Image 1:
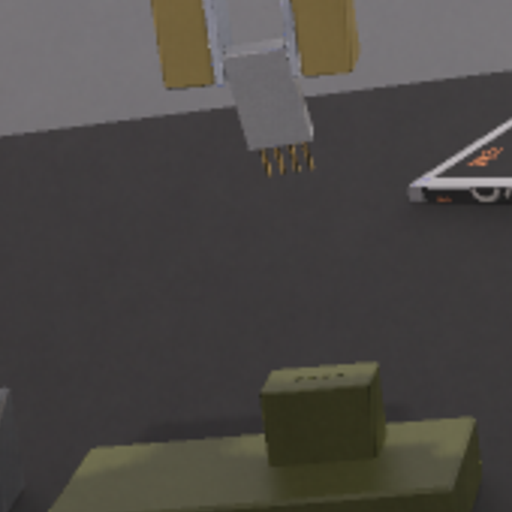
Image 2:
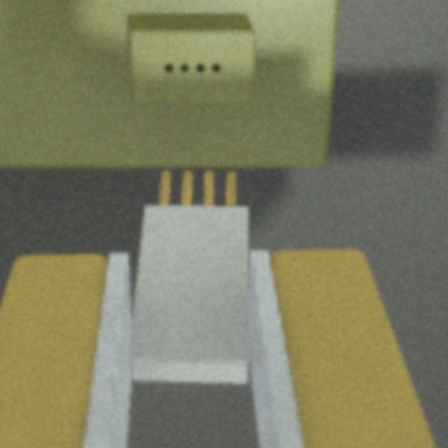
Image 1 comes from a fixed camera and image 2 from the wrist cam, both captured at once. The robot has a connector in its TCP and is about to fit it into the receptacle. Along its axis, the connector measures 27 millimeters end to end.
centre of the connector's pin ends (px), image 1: (290, 172)
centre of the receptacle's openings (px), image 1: (319, 376)
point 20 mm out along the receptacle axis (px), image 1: (306, 272)
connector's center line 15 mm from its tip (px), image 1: (270, 104)
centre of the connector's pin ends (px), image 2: (198, 174)
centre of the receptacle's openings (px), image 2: (192, 68)
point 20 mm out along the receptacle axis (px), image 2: (195, 105)
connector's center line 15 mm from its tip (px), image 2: (193, 271)
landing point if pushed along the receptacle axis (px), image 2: (192, 81)
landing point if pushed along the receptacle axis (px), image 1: (317, 381)
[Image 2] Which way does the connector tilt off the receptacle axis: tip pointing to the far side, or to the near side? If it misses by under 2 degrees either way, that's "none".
near side
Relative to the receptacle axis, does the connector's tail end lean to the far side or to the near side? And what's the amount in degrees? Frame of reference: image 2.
far side, 20.2 degrees
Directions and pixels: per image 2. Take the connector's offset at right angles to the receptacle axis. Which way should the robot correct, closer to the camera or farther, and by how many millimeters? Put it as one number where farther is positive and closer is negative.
-2 mm
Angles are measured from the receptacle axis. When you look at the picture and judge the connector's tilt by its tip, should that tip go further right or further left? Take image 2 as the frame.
The tip should go further left.
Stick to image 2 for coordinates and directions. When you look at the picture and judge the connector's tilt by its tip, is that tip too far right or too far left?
The tip is too far right.
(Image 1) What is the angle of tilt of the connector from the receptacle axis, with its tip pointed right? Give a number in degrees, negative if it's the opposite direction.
7.2
